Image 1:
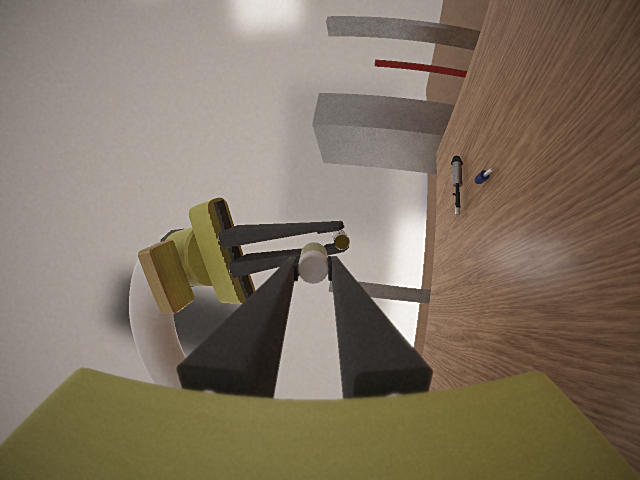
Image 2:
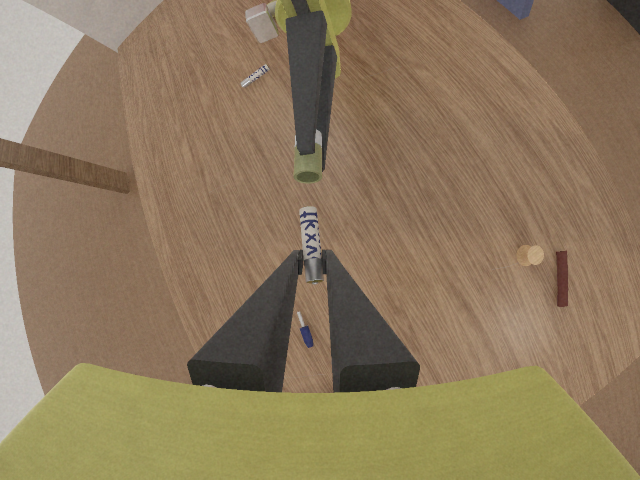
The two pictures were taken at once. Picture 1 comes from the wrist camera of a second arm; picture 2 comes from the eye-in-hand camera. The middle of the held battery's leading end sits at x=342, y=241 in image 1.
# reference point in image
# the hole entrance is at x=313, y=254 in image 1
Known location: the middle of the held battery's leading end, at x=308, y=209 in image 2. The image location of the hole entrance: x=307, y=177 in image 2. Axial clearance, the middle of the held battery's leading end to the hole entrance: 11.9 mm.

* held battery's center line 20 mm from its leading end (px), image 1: x=340, y=238
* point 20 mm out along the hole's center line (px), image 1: x=314, y=247
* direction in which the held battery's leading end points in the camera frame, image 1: [-0.01, 0.12, -0.99]
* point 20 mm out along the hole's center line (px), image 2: x=307, y=210
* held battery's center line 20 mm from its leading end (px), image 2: x=311, y=241
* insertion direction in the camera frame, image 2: [-0.01, -0.96, 0.27]
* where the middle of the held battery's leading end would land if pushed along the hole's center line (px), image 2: x=308, y=191
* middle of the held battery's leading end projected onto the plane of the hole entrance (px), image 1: x=343, y=246

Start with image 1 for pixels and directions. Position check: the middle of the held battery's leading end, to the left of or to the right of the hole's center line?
right

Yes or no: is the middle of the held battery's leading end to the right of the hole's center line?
yes

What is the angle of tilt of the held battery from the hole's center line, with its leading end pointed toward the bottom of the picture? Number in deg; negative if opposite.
-5

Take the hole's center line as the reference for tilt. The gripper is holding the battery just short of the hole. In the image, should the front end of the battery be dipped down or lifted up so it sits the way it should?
down

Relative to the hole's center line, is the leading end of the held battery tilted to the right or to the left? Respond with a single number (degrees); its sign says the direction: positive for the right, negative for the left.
-1

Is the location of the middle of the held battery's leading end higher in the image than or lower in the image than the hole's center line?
higher
